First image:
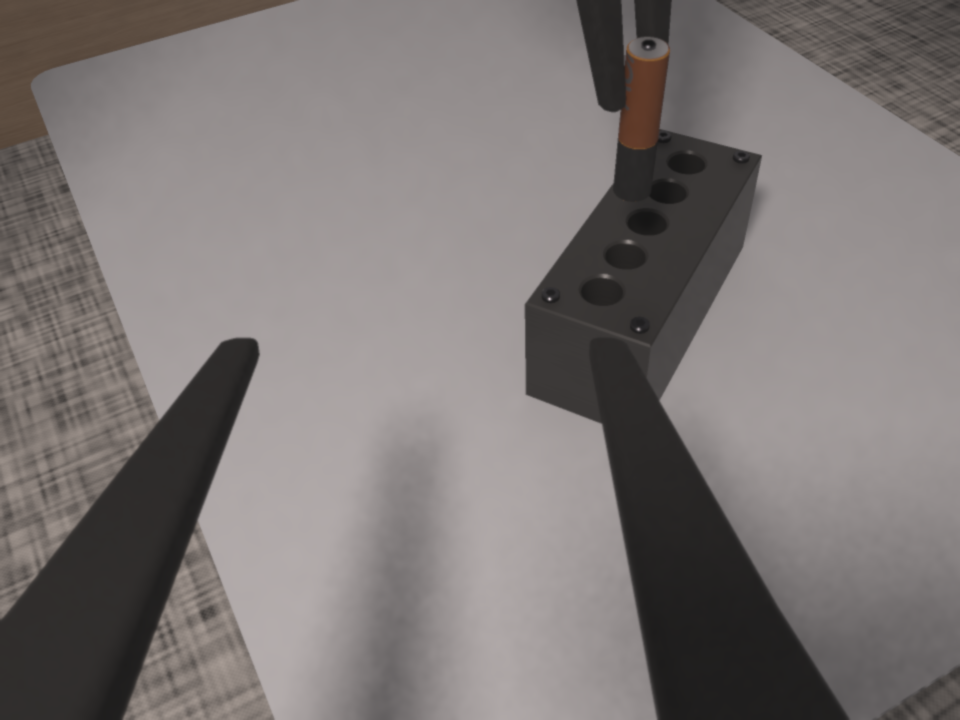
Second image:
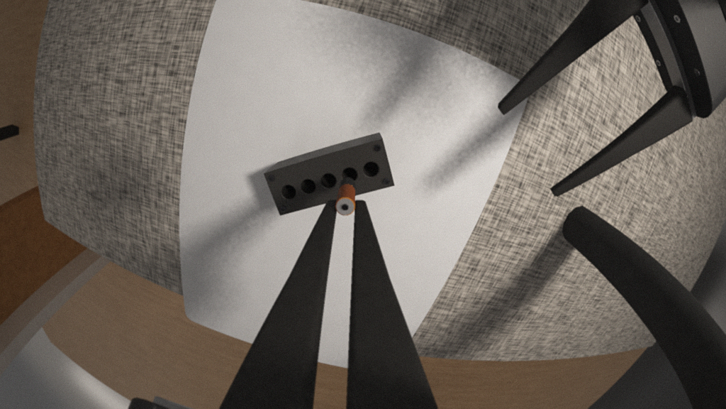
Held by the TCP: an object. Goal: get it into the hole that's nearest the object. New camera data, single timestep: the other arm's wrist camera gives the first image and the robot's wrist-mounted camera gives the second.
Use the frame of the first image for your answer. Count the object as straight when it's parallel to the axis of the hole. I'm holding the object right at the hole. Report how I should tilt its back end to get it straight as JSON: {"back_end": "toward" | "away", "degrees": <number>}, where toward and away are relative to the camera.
{"back_end": "away", "degrees": 2}

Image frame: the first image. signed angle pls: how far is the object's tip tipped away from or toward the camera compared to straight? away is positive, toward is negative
+2°

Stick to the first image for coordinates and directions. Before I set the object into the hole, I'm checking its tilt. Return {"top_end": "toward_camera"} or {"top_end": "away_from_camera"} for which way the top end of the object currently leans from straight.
{"top_end": "toward_camera"}
